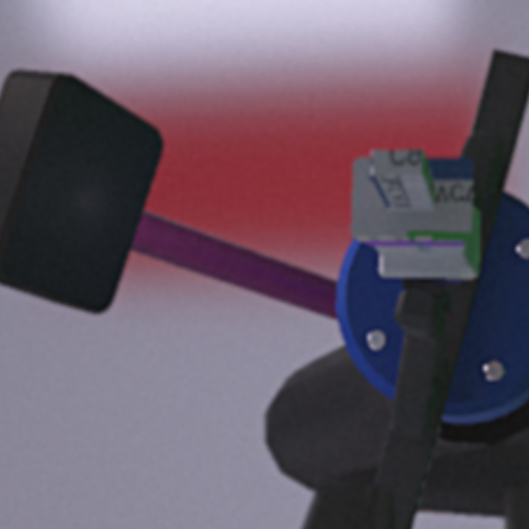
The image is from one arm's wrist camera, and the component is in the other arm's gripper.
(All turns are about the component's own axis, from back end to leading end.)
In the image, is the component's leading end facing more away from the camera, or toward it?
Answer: toward
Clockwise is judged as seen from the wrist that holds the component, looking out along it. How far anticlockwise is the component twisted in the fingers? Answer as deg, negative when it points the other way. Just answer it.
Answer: -14
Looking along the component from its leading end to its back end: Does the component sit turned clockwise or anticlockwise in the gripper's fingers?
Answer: anticlockwise
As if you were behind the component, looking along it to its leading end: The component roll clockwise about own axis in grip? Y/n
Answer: yes
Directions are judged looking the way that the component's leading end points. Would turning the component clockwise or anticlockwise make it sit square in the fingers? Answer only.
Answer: anticlockwise
